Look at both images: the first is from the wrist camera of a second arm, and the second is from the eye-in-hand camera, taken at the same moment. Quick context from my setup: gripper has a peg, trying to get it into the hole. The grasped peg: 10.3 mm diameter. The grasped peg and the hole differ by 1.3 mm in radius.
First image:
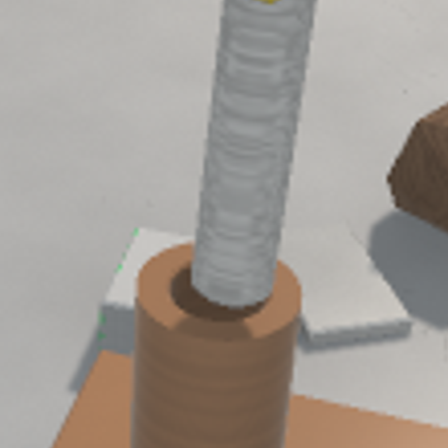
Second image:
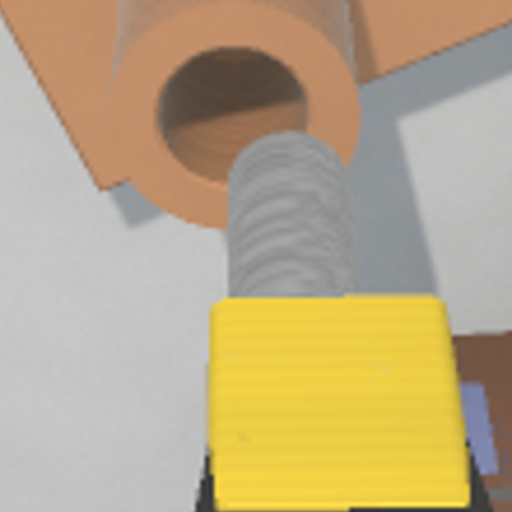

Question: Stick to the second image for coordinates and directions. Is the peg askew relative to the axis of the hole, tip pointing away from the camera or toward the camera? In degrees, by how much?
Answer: 4° away
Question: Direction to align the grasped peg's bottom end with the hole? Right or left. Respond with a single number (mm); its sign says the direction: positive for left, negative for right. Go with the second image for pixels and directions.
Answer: 4.4
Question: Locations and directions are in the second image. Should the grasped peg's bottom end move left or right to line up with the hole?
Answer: left
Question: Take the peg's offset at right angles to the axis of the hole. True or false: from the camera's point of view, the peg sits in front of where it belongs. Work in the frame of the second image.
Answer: False
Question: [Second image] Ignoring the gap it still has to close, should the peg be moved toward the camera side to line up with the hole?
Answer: Yes
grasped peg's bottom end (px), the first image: (230, 288)
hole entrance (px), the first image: (218, 288)
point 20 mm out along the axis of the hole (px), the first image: (228, 159)
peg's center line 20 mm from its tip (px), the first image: (249, 149)
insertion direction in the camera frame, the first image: [0.01, 0.83, 0.56]
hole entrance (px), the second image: (234, 120)
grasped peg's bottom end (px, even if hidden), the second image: (287, 182)
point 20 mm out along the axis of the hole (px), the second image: (234, 234)
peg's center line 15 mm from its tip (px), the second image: (292, 260)
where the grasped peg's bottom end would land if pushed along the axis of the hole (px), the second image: (286, 158)
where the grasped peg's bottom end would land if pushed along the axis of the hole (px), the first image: (228, 316)
